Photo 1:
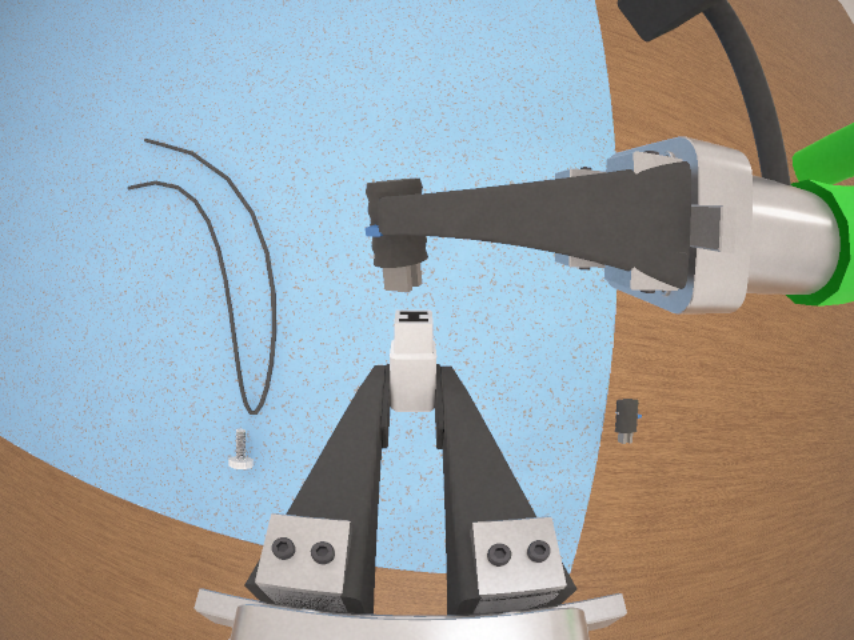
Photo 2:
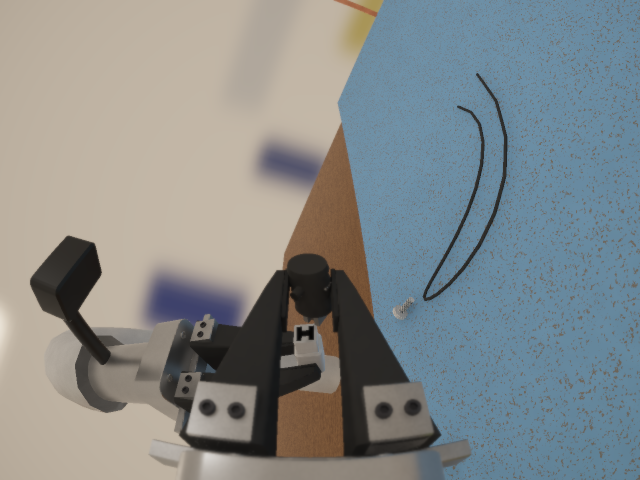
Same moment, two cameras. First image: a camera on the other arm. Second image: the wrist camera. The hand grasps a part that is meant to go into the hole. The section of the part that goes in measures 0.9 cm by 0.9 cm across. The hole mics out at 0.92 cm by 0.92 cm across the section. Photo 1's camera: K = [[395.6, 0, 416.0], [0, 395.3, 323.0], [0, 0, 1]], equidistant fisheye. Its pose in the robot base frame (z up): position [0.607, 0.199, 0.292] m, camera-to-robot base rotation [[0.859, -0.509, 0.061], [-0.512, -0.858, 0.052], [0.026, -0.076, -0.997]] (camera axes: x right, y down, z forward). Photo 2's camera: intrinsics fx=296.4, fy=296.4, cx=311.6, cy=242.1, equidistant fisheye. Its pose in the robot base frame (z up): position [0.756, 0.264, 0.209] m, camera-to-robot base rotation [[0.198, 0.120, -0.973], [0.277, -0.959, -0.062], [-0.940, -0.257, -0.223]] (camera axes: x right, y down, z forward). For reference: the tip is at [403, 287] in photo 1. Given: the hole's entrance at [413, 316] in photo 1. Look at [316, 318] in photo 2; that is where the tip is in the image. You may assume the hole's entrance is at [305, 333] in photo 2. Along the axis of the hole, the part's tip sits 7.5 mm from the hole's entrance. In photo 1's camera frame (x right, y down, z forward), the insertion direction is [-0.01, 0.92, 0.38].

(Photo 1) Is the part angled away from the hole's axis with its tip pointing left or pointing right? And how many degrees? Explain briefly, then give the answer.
Tip at [403, 287]
30 mm back along its center line: [395, 195]
If it were straight, that would be at [404, 195]
The difference has a component of 9.2 px left
At about 3.24 px/mm, that's 9.2 / 3.24 = 2.8 mm
Its back end leans asin(2.8 / 30) = 5° that way, so its tip points right
=> right, 5°

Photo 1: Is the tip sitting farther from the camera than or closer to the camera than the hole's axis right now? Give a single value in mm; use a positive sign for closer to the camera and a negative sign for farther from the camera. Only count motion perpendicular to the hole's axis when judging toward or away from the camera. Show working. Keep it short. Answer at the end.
Photo 1: tip at [403, 287], hole at [413, 316]
Photo 2: tip at [316, 318], hole at [305, 333]
Let g be the gap along the axis, d the offset away from photo 1's camera, and s the offset to the right in photo 1
s ≈ -3.3 mm
In photo 1 it looks 9.5 mm out along the axis: 0.93 g + 0.37 d + 0.01 s = 9.5
In photo 2 it looks 7.3 mm across the axis (right is positive): 0.98 d - 0.19 s = 7.3
Solving: g = 7.5 mm, d = 6.8 mm
=> -6.8

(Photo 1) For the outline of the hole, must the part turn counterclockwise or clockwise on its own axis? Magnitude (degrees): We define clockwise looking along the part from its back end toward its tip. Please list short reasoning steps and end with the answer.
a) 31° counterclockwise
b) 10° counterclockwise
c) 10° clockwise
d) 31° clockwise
Across its tip, its midline runs from [392, 286] to [414, 288]
Matched to the hole, that would run from [390, 288] to [416, 286]
So it's rolled about 31° clockwise
=> a

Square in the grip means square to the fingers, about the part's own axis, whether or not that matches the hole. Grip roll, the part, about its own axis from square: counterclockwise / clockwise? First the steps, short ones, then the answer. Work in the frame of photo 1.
Across its tip, its midline runs from [392, 286] to [414, 288]
Square in the fingers, that would run from [390, 288] to [416, 286]
So it's rolled about 31° clockwise
=> clockwise

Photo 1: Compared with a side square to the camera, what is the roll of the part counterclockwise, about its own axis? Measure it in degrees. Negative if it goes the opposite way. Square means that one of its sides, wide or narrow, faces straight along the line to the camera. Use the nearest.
-34

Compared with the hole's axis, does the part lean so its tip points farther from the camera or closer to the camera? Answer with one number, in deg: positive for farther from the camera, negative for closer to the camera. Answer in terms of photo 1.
0
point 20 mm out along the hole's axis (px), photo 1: [414, 254]
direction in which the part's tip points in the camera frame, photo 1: [0.08, 0.92, 0.38]
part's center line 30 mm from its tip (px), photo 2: [308, 272]
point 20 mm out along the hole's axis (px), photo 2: [299, 309]
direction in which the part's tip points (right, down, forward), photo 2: [0.13, 0.85, 0.52]
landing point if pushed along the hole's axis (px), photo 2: [317, 327]
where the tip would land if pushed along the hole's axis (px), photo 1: [403, 309]

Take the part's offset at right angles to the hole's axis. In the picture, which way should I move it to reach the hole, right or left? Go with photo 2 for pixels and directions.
left

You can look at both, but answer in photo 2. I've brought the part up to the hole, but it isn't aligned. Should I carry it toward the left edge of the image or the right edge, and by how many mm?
The left edge, 7.2 mm
